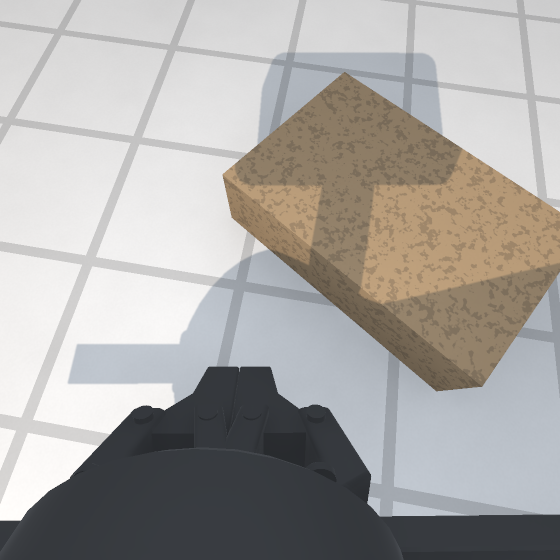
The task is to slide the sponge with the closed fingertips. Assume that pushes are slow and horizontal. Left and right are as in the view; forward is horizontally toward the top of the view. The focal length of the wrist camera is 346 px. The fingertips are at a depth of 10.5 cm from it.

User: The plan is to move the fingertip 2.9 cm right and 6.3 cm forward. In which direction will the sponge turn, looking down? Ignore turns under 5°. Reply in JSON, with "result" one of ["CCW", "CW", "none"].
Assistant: {"result": "CW"}

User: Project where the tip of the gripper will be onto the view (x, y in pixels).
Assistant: (324, 203)

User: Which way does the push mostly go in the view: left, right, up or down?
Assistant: up

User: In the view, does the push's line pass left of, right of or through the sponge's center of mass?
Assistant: Left of it

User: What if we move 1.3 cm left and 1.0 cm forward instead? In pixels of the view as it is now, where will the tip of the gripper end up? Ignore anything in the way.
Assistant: (199, 350)

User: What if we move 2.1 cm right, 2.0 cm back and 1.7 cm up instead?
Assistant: (320, 465)

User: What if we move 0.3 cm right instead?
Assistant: (251, 383)
